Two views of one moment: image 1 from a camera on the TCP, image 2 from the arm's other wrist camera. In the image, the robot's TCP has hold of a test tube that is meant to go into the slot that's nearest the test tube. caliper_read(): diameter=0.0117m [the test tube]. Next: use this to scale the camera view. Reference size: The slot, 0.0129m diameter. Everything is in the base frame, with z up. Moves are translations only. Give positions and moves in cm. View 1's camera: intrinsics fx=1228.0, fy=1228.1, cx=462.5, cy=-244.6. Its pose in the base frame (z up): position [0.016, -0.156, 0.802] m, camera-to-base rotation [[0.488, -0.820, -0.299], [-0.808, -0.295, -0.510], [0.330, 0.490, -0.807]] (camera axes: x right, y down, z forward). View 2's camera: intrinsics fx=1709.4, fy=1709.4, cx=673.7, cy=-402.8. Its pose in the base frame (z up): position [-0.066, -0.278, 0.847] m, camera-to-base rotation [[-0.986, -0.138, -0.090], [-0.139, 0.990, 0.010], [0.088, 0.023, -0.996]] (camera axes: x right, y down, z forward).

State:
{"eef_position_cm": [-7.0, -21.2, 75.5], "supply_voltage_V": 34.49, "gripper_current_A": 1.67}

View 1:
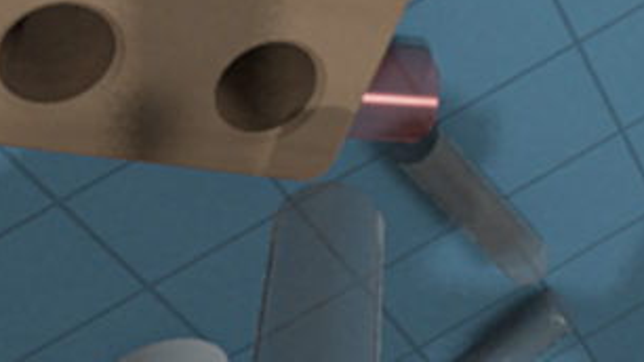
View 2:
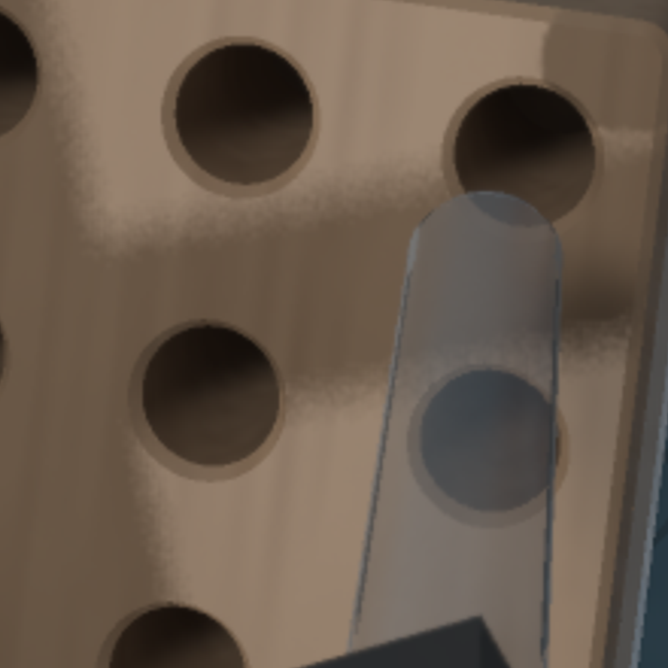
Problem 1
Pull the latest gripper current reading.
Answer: 1.67 A
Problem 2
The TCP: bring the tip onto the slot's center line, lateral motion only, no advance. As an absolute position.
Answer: [-6.9, -21.1, 75.5]
